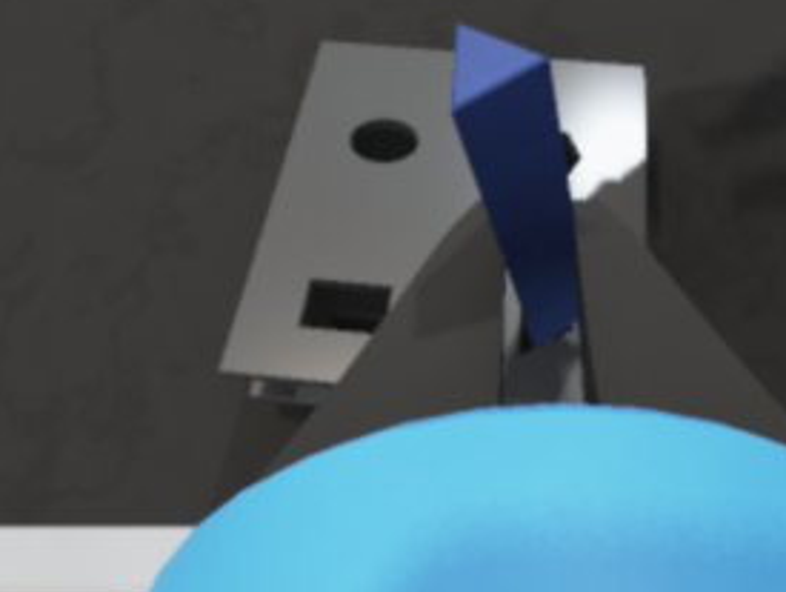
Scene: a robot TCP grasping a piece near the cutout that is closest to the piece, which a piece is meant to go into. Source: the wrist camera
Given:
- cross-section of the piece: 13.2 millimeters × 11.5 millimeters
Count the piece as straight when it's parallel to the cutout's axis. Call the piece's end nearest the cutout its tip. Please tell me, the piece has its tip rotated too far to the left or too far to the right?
Too far to the right.
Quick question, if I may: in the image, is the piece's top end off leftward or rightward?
It is off 8° leftward.
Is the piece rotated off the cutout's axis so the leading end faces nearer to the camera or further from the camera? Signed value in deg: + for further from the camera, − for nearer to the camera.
-1
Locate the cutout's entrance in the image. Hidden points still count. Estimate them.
(538, 325)
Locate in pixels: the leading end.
(553, 315)
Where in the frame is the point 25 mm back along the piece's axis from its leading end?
(540, 267)
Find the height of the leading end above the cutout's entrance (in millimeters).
7.3
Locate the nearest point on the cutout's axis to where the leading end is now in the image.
(539, 314)
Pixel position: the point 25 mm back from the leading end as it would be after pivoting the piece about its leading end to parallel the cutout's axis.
(558, 272)
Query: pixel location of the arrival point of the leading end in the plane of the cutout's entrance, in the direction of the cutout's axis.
(552, 325)
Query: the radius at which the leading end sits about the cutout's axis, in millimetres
3.0
